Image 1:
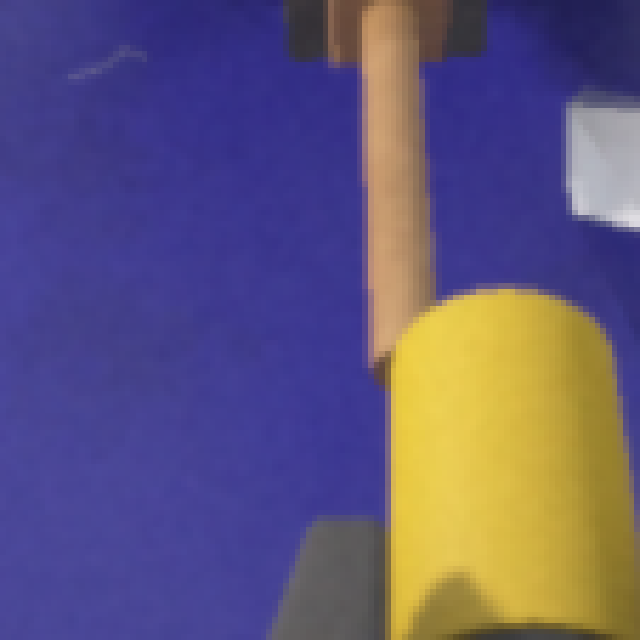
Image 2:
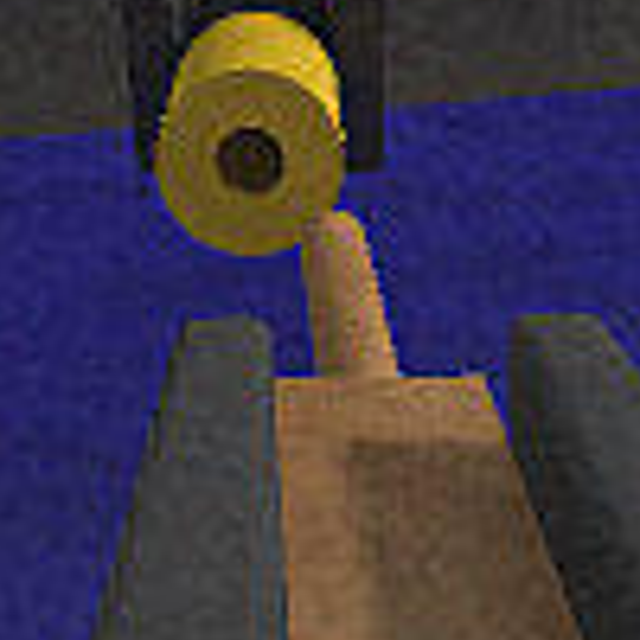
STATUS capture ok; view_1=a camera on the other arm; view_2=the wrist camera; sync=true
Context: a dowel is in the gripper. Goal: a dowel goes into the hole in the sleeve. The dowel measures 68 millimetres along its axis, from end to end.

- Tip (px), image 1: (406, 370)
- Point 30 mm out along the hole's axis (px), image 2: (236, 305)
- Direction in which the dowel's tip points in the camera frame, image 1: [0.03, 0.57, -0.82]
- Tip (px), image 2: (332, 243)
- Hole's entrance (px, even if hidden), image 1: (502, 369)
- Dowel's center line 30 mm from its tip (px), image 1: (392, 84)
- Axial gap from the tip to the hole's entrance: 0.4 cm
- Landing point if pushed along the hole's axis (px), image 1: (407, 420)
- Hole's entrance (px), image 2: (249, 162)
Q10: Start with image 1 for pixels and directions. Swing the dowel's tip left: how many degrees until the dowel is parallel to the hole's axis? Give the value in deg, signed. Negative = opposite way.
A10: +2
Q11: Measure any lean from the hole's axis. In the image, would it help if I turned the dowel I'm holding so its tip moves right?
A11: No
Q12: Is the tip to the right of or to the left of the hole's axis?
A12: Left
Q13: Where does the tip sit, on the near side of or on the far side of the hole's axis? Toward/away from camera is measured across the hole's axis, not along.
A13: Far side
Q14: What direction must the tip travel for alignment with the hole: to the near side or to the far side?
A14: Near side
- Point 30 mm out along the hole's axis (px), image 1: (481, 73)
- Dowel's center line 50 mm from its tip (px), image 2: (398, 593)
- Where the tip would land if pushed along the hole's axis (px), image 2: (331, 225)
